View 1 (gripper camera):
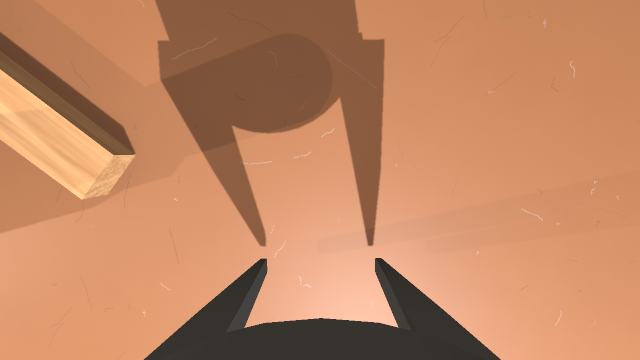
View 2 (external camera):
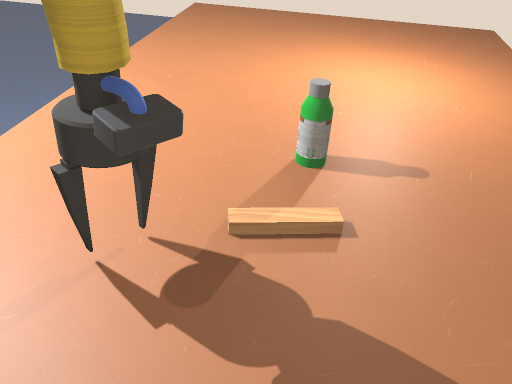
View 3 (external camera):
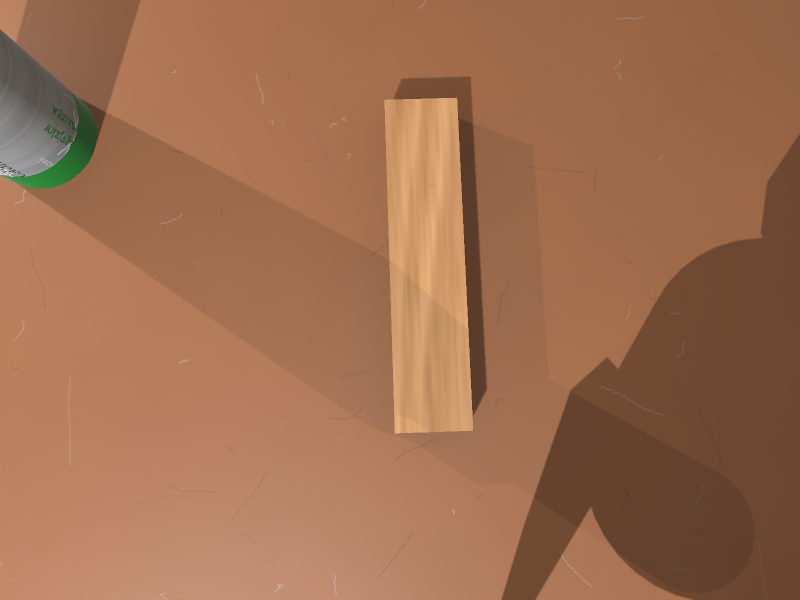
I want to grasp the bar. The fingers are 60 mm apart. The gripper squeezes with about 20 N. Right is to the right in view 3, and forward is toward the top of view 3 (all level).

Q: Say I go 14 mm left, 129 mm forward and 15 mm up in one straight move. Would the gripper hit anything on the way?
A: No.
